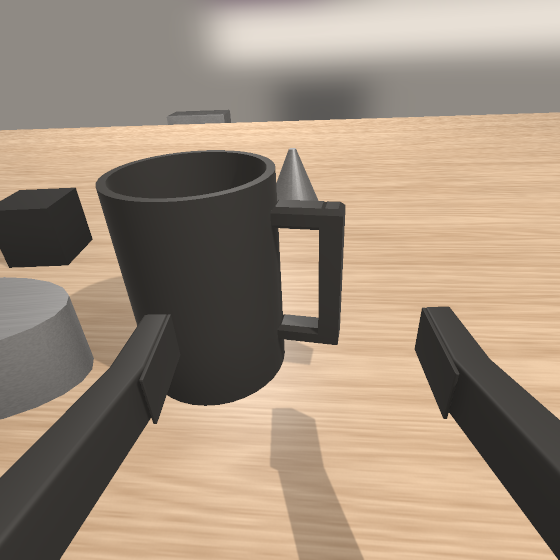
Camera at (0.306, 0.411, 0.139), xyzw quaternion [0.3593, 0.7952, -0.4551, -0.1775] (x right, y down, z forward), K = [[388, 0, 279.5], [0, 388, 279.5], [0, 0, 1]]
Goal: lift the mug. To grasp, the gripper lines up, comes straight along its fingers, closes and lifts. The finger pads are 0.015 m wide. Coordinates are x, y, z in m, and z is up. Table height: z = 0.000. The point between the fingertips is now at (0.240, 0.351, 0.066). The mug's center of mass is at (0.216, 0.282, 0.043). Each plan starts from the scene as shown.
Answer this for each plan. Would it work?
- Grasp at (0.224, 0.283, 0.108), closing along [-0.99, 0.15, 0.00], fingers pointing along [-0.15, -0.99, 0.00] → No.
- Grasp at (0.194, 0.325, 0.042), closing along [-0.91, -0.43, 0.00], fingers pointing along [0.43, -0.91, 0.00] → Yes.
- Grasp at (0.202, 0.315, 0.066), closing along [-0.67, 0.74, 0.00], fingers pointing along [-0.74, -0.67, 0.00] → No.
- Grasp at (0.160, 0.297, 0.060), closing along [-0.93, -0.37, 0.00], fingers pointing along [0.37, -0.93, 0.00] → No.
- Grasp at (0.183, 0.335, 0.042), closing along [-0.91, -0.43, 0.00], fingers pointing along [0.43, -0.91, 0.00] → No.
